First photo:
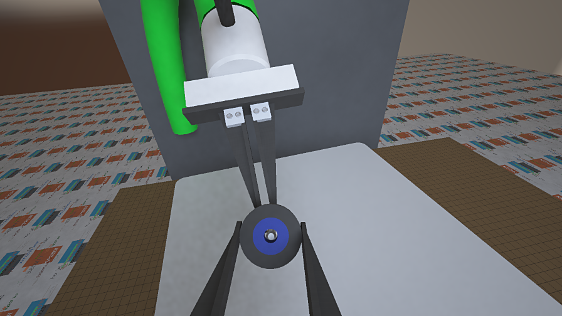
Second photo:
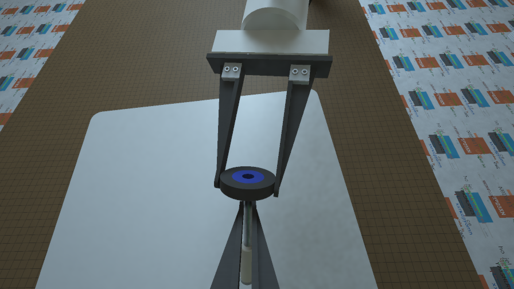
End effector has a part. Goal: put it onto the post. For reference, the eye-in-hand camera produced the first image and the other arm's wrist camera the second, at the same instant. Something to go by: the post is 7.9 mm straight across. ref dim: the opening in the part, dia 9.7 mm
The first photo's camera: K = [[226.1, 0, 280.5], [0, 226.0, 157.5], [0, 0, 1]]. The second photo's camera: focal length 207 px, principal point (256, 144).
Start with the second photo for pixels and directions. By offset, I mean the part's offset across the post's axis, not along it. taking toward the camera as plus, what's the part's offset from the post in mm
+2.3 mm
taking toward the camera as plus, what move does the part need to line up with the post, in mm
-2.3 mm
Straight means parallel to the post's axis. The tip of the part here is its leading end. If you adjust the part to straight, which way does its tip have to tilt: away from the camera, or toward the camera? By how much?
Away from the camera, 4 degrees
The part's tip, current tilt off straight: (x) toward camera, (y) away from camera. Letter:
x
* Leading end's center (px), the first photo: (271, 233)
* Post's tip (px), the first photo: (271, 236)
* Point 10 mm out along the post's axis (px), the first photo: (270, 238)
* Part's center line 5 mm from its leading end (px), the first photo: (270, 234)
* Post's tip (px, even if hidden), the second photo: (248, 187)
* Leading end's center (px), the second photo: (247, 187)
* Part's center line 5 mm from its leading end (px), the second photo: (247, 181)
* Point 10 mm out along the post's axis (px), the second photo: (248, 177)
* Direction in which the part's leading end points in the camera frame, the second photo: [-0.05, 0.97, 0.26]
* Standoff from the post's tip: 1.8 mm
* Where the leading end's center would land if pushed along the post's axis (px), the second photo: (247, 189)
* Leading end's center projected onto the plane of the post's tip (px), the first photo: (271, 233)
